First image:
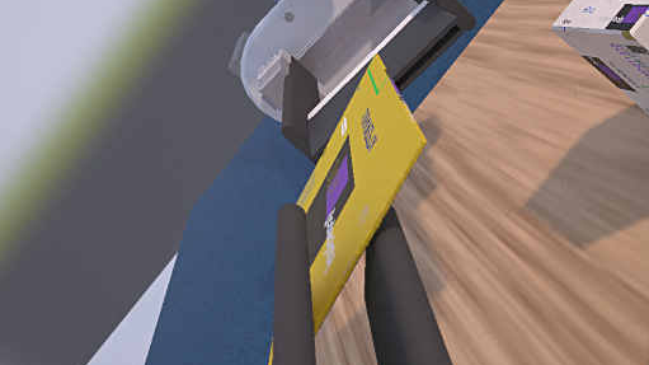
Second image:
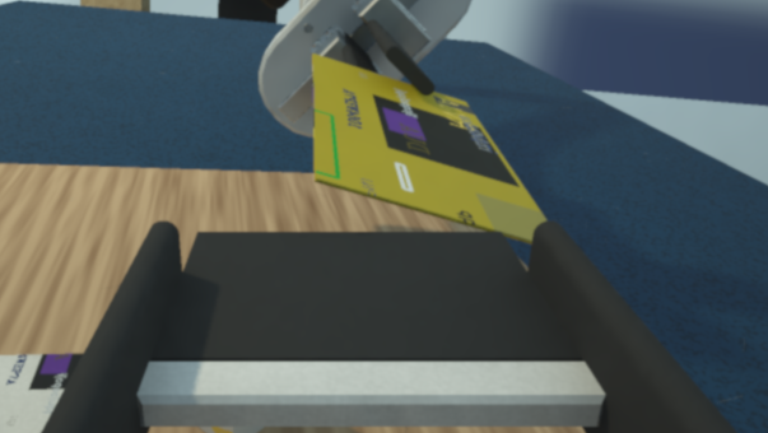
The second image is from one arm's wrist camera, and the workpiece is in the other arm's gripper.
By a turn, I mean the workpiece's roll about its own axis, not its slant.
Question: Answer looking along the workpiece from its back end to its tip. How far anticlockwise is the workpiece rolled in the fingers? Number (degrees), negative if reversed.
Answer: -26
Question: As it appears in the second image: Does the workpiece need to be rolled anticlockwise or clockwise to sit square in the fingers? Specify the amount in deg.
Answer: 26 degrees clockwise
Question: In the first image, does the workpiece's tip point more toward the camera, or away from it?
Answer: Away
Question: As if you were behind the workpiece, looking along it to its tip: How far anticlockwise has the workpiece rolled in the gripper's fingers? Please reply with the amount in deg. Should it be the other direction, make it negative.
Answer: -26
